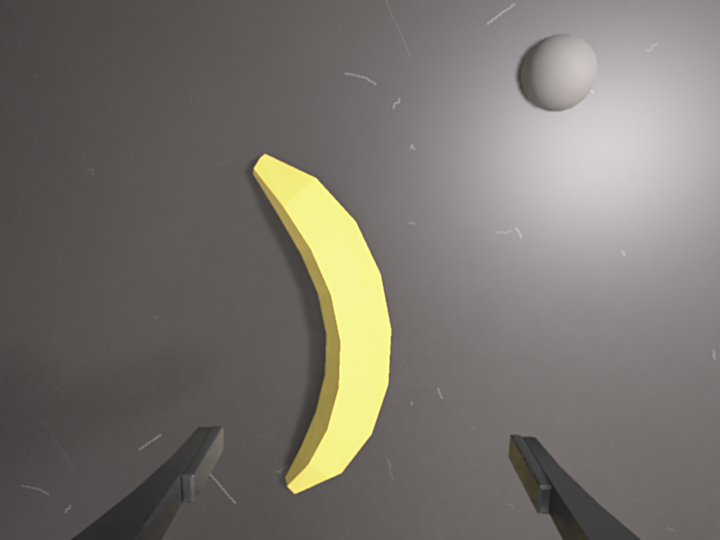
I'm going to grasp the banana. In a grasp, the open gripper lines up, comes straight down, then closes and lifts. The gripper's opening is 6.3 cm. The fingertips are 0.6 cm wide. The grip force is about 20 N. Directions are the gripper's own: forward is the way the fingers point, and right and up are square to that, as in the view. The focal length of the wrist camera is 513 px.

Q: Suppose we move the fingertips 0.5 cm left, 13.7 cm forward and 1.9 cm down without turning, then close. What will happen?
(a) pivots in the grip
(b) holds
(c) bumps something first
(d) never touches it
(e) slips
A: d
